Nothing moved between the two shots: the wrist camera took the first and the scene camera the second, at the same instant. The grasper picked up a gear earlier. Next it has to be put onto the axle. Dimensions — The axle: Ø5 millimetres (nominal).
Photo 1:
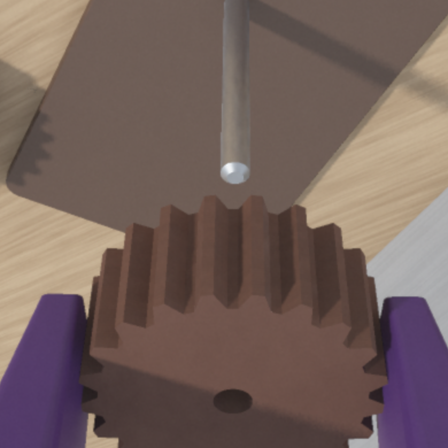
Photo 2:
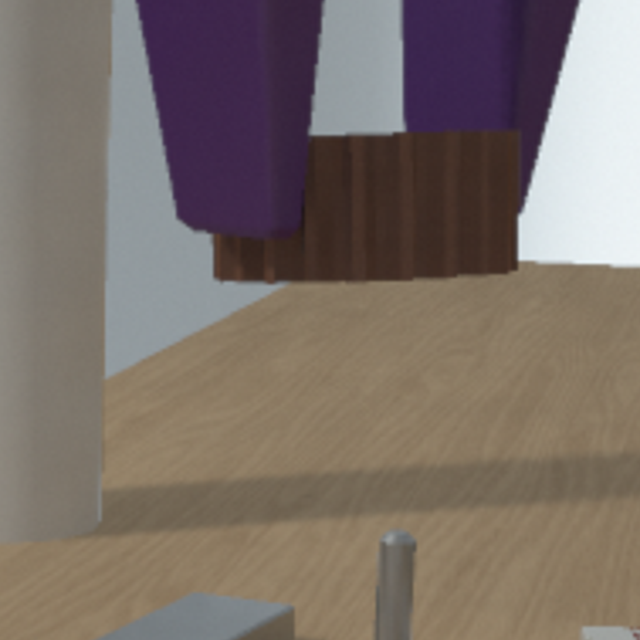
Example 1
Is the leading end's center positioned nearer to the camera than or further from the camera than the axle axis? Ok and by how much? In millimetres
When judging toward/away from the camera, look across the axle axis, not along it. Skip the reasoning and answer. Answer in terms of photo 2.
5.0 mm further
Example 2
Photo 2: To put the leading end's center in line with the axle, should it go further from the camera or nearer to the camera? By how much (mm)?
5.0 mm nearer
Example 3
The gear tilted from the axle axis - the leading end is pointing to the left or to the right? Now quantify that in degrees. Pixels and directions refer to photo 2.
4° right
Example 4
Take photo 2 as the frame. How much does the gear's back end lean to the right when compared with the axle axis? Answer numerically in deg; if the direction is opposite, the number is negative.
-4
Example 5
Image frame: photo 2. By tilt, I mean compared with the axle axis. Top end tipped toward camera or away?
away
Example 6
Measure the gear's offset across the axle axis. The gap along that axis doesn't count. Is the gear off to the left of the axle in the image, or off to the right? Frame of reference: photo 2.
It's off to the left.
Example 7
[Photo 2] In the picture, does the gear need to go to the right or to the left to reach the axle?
It needs to go to the right.
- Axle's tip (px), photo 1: (235, 177)
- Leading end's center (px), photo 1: (233, 302)
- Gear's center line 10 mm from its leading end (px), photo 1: (233, 355)
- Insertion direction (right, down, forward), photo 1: [0.01, -0.79, 0.62]
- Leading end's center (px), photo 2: (365, 274)
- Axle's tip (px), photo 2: (398, 532)
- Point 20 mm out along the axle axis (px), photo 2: (405, 384)
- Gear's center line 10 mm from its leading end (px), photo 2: (364, 198)
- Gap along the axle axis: 33.7 mm
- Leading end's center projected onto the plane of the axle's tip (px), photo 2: (353, 522)
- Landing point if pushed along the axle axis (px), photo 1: (234, 142)
